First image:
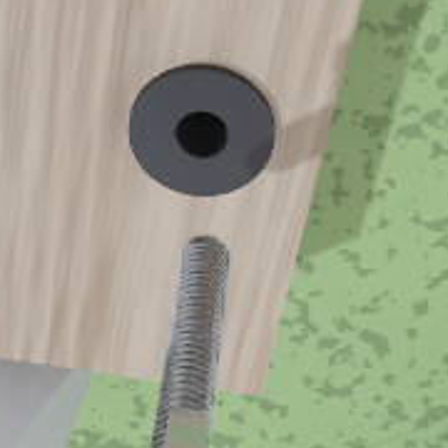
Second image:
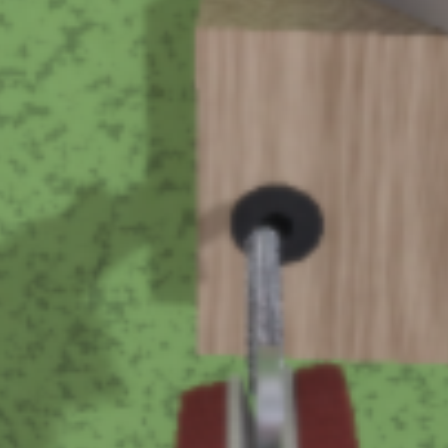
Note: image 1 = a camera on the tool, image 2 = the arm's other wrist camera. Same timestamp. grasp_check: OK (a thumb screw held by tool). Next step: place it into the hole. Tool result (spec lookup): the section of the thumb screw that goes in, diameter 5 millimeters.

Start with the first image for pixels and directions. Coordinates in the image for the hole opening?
(201, 135)

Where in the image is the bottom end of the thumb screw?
(206, 253)

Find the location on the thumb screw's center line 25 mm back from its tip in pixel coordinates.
(183, 418)

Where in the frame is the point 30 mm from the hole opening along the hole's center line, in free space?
(191, 312)

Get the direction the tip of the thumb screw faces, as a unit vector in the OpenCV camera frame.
[0.00, -0.64, 0.77]

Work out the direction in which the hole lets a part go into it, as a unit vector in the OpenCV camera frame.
[-0.05, -0.64, 0.77]

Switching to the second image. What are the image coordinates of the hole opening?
(276, 227)

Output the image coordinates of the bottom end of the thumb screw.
(262, 240)

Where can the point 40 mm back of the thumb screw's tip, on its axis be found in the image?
(267, 438)

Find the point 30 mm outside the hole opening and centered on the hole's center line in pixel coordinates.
(270, 356)

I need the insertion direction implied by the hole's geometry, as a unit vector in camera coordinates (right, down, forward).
[0.04, -0.45, 0.89]

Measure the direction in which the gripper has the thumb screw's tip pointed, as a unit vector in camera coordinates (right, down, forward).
[-0.01, -0.45, 0.89]

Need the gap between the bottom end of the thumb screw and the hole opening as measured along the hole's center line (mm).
11.9 mm

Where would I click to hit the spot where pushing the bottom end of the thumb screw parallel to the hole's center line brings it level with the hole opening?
(265, 195)

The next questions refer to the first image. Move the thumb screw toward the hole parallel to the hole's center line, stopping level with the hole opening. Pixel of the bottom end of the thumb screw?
(209, 188)

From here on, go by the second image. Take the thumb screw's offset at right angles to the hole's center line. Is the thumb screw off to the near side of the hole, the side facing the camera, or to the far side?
near

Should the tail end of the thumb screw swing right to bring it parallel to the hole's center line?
No

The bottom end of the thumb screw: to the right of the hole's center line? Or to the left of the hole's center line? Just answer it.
Left

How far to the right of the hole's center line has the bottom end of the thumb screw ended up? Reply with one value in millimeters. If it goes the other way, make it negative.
-2.0

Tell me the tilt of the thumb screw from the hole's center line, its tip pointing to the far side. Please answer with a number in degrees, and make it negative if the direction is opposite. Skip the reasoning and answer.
+1

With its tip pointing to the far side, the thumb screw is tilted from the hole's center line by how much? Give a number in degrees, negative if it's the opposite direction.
+1

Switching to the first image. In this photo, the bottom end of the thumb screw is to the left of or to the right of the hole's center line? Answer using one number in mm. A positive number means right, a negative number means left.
+1.1
